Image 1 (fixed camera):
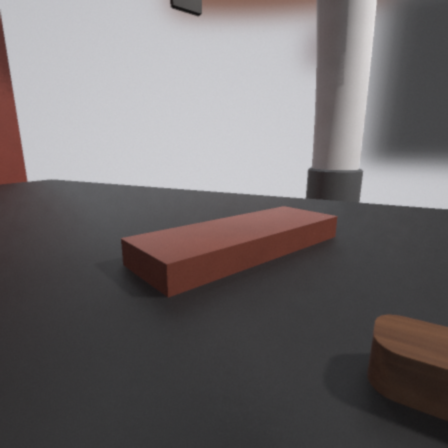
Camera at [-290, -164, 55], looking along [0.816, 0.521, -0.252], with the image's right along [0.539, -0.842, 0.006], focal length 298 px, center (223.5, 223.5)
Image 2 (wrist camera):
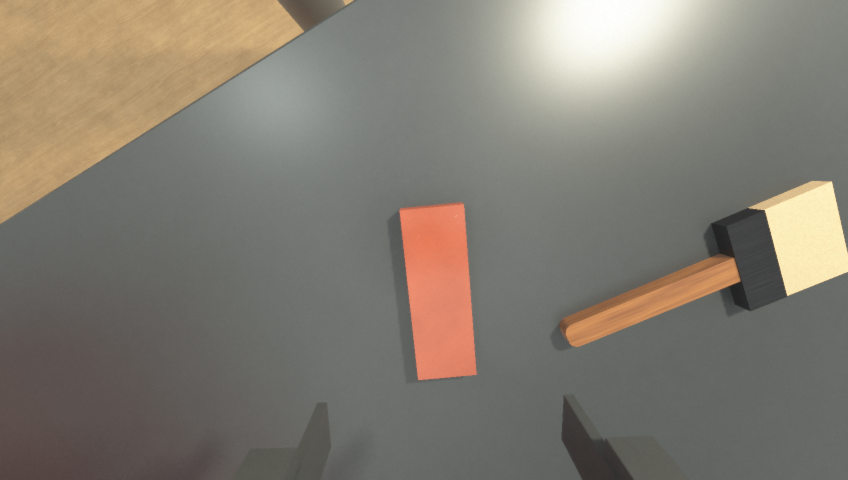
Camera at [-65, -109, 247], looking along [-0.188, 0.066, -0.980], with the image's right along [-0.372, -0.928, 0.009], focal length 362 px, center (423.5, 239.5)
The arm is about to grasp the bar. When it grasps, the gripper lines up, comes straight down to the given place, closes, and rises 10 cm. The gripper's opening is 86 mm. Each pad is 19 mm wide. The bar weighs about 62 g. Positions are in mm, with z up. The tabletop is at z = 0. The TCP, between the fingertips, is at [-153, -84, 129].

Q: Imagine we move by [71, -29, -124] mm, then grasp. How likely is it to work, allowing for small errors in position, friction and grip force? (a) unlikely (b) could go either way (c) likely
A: a

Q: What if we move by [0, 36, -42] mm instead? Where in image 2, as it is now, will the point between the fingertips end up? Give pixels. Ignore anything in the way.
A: [372, 385]

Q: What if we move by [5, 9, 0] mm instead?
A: [419, 416]
